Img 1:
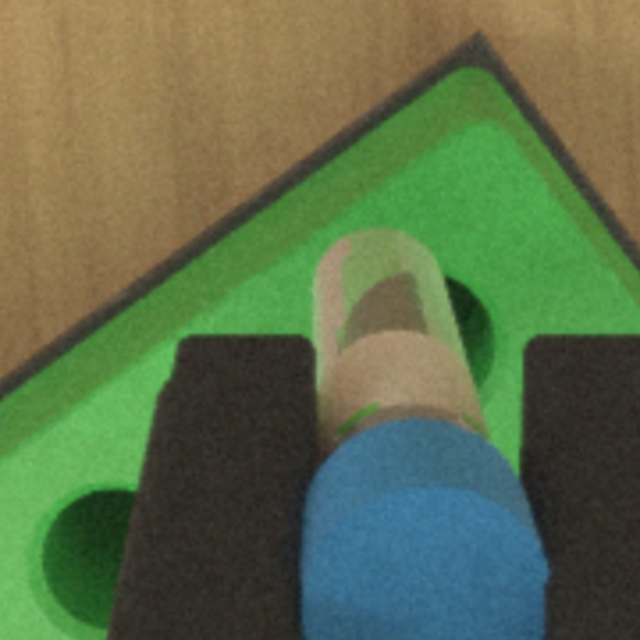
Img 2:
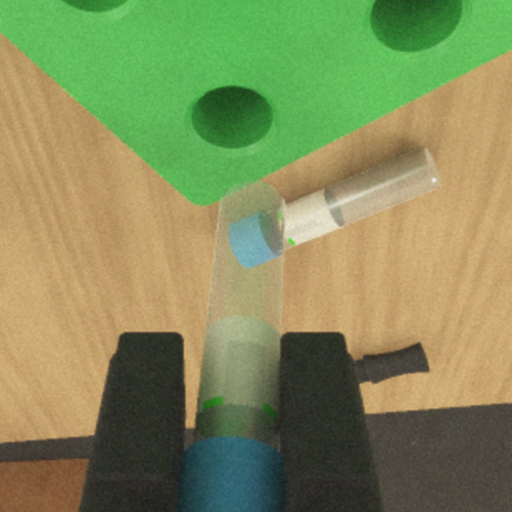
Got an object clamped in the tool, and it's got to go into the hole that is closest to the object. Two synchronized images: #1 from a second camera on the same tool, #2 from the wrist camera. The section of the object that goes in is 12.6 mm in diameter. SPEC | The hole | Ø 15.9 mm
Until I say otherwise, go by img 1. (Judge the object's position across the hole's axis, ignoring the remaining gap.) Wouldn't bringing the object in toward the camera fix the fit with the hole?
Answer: No

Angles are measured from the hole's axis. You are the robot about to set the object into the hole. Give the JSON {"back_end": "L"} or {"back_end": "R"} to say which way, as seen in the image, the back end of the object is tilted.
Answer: {"back_end": "R"}

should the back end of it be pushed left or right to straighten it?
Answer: left

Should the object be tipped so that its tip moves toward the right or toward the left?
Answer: Its tip should move toward the right.

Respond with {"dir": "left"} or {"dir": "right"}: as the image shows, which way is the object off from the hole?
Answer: {"dir": "left"}

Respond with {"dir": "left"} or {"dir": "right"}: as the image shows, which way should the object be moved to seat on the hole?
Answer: {"dir": "right"}
